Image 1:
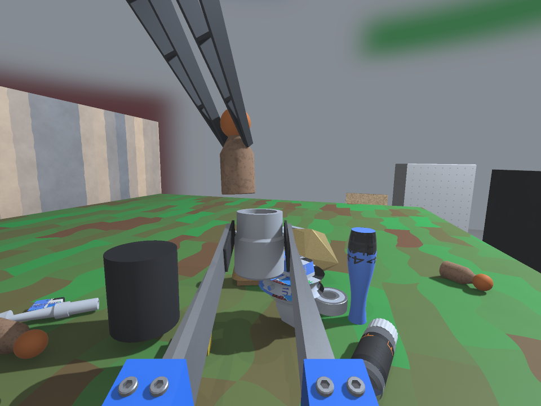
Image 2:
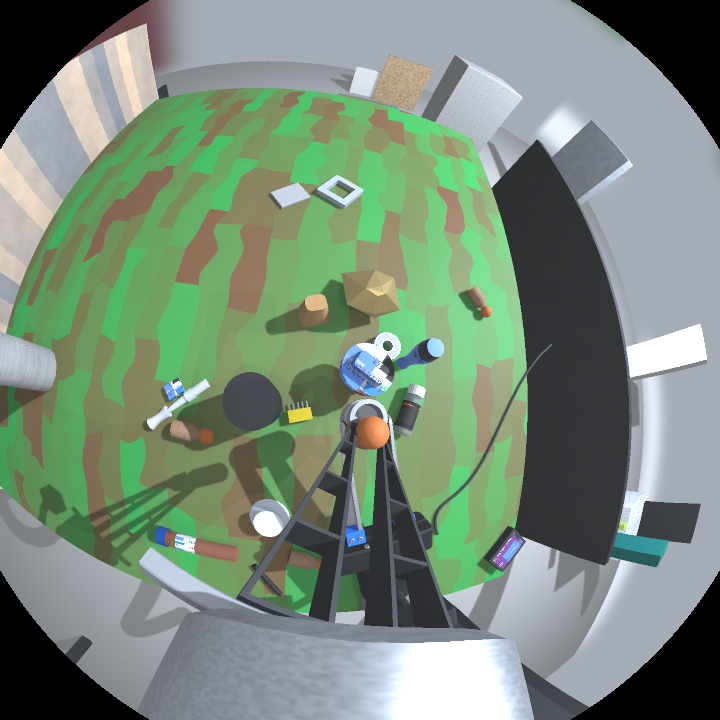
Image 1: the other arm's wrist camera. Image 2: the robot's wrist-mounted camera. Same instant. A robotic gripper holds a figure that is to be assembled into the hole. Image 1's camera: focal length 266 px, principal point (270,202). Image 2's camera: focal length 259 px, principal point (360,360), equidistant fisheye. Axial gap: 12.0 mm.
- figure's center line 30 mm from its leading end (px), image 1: (236,145)
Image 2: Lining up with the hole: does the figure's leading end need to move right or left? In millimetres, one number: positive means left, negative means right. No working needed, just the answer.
-11.1
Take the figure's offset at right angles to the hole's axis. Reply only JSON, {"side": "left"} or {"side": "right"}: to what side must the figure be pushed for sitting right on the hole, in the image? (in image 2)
{"side": "right"}
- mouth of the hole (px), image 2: (369,418)
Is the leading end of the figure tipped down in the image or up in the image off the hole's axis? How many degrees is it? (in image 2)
down, 2°
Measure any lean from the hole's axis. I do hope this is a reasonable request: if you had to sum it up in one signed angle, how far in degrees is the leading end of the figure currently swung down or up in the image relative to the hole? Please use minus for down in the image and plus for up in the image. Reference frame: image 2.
-2°
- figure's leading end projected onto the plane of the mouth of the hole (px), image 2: (355,432)
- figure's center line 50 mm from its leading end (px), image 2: (375,432)
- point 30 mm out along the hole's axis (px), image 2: (381,417)
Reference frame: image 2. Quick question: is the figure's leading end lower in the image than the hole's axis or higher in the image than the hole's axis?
lower
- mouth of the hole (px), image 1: (259,211)
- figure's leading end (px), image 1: (238,193)
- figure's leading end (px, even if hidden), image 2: (358,433)
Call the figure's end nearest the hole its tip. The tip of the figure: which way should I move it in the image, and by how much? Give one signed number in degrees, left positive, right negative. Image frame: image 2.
3°
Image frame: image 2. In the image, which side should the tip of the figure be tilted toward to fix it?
Left
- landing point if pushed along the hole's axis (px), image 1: (238,212)
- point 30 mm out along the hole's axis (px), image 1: (260,165)
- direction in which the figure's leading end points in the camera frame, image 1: [0.04, 1.00, 0.06]
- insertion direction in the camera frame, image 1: [-0.01, 0.99, 0.10]
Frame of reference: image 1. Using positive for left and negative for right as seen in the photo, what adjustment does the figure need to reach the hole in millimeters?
-13.6 mm
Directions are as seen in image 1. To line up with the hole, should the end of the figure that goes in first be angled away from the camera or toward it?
away
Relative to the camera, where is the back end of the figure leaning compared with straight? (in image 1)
Away from the camera
